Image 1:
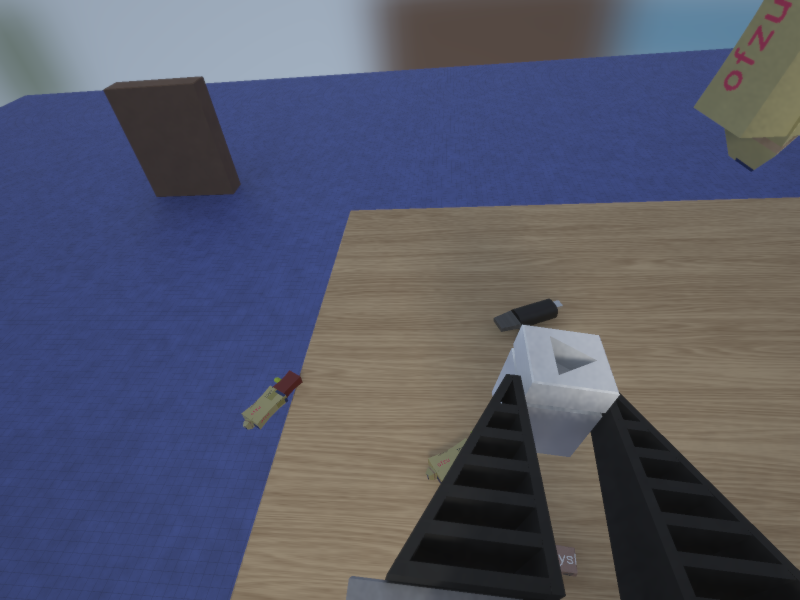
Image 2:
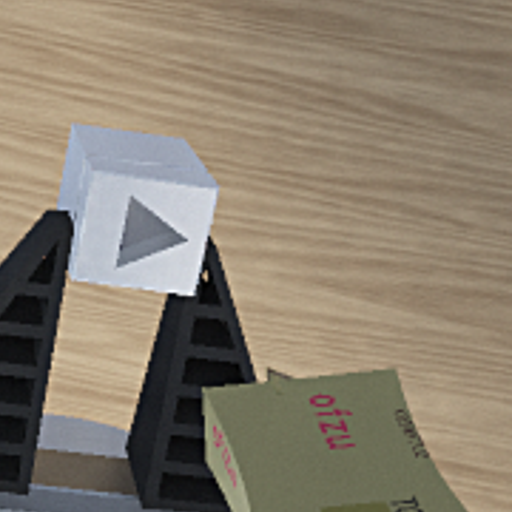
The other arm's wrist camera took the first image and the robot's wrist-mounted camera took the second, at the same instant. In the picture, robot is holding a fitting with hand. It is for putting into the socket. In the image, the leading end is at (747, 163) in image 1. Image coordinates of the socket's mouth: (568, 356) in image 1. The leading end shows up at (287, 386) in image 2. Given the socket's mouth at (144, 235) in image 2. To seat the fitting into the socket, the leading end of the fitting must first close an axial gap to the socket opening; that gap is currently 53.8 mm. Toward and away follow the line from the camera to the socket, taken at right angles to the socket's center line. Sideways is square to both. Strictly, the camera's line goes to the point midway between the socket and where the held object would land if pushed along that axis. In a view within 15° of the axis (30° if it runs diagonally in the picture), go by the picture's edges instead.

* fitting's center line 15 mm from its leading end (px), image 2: (312, 448)
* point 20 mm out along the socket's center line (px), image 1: (602, 299)
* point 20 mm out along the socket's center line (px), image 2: (166, 278)
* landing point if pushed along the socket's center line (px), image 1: (606, 363)
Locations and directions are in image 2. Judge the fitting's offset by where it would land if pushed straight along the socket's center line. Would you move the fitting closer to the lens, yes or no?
Yes
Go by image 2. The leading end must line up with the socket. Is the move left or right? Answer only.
left
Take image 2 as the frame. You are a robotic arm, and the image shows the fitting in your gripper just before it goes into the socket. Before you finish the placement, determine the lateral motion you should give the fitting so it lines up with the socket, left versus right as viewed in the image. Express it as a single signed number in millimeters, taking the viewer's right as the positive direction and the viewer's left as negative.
-7.1 mm
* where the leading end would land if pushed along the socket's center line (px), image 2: (201, 245)
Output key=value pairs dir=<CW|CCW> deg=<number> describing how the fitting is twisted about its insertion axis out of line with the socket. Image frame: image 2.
dir=CCW deg=16
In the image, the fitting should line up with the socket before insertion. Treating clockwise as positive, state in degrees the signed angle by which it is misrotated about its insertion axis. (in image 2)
-16°
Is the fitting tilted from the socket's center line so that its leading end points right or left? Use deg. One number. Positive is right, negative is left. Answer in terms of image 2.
4
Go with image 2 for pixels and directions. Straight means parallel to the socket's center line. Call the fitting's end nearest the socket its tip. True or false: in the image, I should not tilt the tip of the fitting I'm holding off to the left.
False
